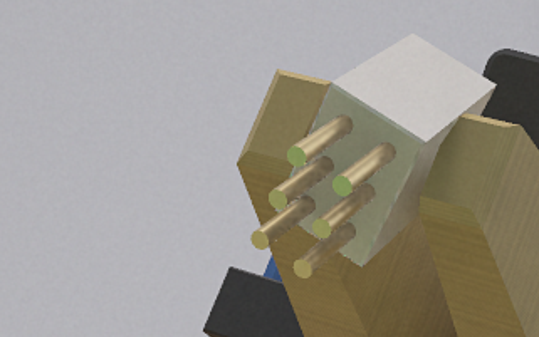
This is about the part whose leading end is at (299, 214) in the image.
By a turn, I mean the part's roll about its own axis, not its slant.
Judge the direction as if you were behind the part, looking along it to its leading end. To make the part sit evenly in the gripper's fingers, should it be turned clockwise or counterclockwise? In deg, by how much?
clockwise, 19.8 degrees
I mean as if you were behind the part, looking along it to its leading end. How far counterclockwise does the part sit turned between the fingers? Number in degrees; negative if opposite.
19.8
